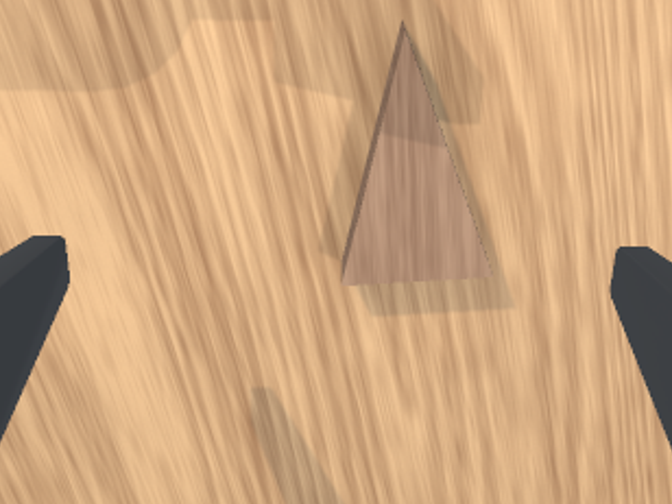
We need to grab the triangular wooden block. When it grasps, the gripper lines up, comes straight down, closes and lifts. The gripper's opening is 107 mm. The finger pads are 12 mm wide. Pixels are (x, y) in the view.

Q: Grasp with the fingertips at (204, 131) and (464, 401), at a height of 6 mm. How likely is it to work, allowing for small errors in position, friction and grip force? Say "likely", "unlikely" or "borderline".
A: borderline
